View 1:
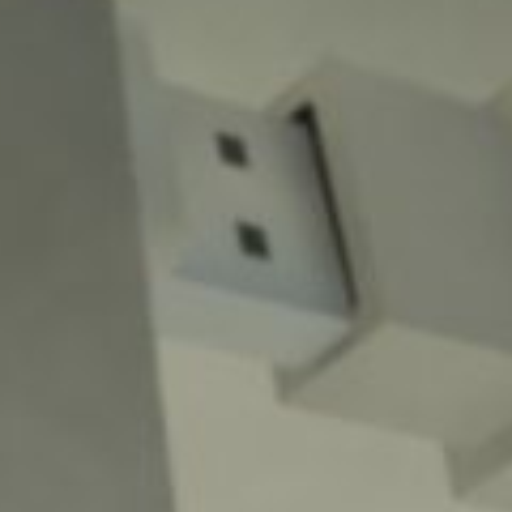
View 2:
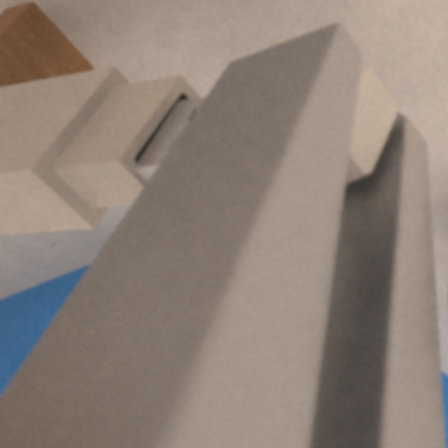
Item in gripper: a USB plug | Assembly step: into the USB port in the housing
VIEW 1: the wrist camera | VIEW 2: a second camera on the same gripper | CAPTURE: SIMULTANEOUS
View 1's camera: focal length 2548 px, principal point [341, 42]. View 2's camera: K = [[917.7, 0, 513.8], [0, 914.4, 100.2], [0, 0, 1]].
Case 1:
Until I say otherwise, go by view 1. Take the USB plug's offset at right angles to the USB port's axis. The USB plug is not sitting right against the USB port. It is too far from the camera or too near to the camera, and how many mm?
Too near to the camera, by 0.8 mm.
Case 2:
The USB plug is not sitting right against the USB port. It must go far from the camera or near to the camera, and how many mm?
Far from the camera, by 0.8 mm.
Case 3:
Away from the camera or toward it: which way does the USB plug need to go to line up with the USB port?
away
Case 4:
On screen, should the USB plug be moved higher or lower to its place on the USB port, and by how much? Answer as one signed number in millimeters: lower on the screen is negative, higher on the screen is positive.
+1.0 mm
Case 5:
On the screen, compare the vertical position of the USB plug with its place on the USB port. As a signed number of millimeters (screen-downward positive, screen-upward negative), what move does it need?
-1.0 mm
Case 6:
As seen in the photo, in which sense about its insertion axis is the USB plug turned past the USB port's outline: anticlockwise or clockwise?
anticlockwise
